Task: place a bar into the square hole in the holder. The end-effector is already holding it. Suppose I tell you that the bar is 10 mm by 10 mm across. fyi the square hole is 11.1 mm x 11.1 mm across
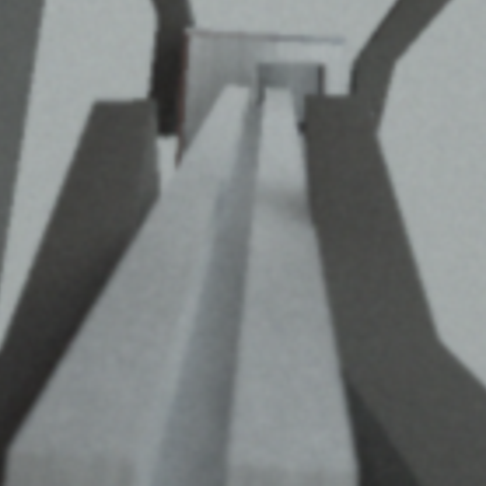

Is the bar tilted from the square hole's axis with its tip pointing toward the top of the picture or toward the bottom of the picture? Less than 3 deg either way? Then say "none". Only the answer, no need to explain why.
none
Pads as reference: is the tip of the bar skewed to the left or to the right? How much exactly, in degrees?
0 deg
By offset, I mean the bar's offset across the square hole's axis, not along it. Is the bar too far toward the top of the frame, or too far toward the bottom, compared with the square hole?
Too far toward the bottom
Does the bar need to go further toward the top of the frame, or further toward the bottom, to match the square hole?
Further toward the top
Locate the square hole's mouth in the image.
(289, 99)
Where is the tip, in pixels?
(256, 121)
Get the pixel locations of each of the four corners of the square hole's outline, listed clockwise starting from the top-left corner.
(257, 62), (324, 65), (321, 136), (254, 133)
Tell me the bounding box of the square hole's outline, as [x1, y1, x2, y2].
[254, 62, 324, 136]
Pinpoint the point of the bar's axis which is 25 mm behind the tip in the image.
(253, 142)
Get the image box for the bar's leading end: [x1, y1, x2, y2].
[222, 85, 289, 158]
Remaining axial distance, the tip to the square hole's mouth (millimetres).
Hard to tell when looking along the axis: probably 7 to 26 mm. A side view would help.
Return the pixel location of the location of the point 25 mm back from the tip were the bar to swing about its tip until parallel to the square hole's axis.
(253, 142)
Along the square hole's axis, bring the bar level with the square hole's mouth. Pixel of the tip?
(257, 114)
